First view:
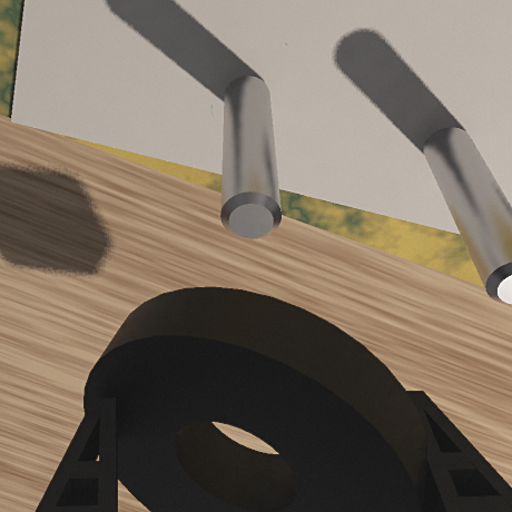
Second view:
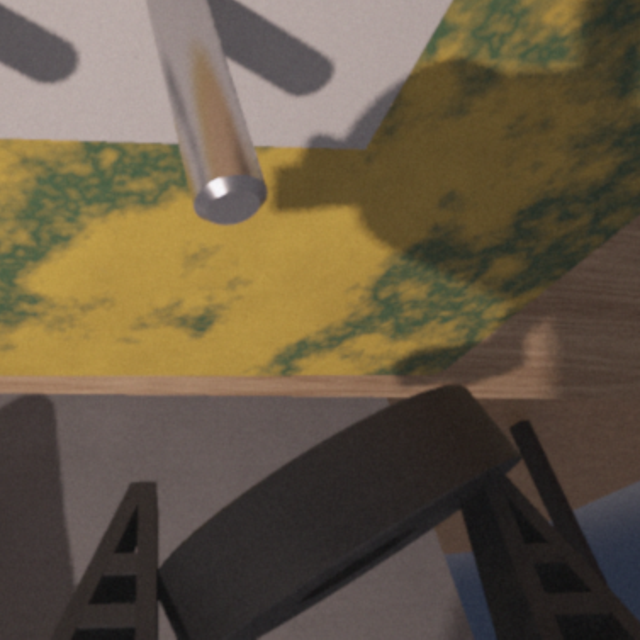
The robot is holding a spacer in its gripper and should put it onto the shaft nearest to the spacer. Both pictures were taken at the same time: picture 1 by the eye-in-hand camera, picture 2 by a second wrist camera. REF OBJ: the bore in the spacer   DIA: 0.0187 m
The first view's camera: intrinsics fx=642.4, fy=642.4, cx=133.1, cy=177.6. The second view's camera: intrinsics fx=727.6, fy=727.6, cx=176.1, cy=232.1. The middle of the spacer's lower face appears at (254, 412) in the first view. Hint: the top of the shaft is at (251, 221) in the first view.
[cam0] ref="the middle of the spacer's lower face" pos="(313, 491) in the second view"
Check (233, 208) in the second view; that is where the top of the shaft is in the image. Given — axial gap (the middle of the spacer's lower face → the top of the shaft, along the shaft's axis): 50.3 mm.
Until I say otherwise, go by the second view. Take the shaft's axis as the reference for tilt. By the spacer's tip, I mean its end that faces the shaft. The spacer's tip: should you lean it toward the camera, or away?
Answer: away
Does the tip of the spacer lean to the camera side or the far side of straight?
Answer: It leans to the camera side, by 5.3°.
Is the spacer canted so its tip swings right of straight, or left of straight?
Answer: Left
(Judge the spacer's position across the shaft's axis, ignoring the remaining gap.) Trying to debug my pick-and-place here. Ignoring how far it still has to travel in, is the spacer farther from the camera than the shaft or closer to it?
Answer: Farther
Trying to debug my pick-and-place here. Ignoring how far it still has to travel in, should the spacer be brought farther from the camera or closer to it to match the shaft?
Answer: Closer
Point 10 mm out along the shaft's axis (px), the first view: (252, 250)
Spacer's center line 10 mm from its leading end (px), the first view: (234, 464)
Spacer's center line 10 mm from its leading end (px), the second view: (356, 560)
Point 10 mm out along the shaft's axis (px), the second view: (245, 253)
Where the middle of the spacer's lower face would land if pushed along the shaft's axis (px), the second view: (235, 210)
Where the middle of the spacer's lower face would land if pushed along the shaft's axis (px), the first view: (248, 218)
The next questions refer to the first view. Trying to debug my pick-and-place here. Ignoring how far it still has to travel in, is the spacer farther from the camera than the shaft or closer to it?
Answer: Closer
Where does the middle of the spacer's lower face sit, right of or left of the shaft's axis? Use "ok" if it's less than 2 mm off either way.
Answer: ok
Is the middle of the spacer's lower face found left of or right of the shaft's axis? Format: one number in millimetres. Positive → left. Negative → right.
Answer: 0.4
